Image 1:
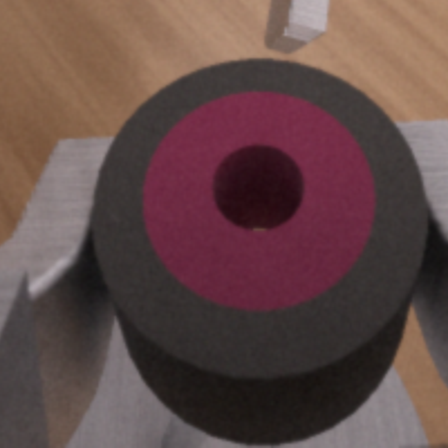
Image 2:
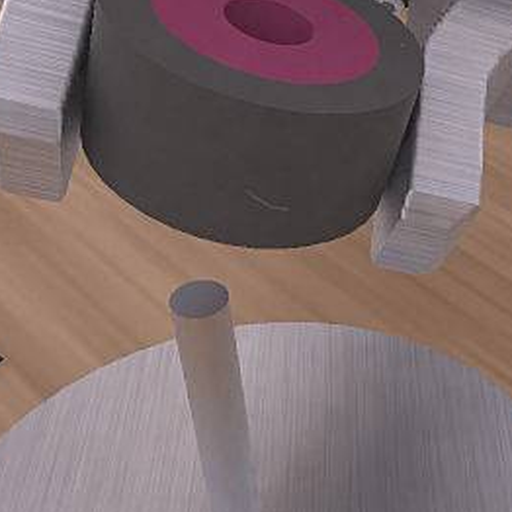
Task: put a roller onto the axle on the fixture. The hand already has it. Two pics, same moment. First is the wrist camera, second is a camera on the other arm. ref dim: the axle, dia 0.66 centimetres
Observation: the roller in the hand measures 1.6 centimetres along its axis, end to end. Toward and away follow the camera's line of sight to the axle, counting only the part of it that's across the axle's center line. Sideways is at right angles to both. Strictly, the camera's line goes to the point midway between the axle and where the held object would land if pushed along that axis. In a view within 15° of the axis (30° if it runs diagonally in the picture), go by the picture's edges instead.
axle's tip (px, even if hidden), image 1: (267, 292)
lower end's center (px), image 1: (261, 268)
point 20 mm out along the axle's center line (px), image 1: (315, 211)
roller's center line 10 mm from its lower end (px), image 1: (259, 220)
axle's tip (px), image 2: (199, 298)
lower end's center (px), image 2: (237, 157)
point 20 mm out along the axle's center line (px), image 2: (172, 147)
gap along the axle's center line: 15.6 mm
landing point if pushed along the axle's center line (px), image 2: (252, 270)
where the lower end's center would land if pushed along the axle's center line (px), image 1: (227, 330)
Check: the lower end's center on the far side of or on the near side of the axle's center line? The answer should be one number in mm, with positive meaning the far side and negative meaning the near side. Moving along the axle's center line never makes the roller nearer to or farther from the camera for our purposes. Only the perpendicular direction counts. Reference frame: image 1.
-7.0
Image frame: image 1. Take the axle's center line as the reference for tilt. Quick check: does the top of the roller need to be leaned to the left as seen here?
No.
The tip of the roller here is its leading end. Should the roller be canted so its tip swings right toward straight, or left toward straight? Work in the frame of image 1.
Left
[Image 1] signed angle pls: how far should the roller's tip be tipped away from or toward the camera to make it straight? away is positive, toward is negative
-9.3°
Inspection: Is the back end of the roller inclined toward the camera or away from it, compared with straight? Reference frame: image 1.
The back end is inclined 9.3° toward the camera.
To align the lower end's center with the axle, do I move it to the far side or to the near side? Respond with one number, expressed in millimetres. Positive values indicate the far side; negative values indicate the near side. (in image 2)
-3.7
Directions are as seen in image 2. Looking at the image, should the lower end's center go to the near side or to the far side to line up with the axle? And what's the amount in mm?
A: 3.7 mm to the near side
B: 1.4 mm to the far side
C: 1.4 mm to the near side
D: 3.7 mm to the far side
A
